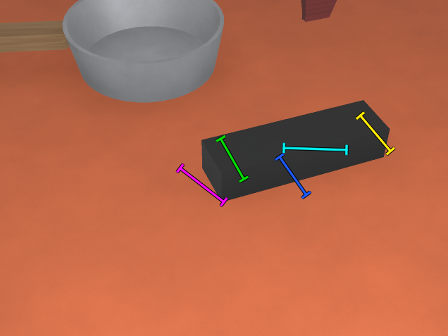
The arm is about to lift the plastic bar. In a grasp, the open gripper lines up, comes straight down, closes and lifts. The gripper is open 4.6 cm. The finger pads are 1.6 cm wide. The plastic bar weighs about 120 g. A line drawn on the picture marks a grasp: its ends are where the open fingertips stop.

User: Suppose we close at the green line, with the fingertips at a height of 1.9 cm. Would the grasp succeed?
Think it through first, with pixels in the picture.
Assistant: Open fingertips: (220, 138) and (243, 179)
Way in: clear.
The fingers overlap it by 0.7 cm from their tips.
Width at the pads: 3.7 cm
Once gripped, the pads press on it head-on.
Weight: about 120 g
Center of mass: (295, 148), 5.0 cm horizontally from the middle of where it's gripped
The pads can hold that.
Answer: Yes.
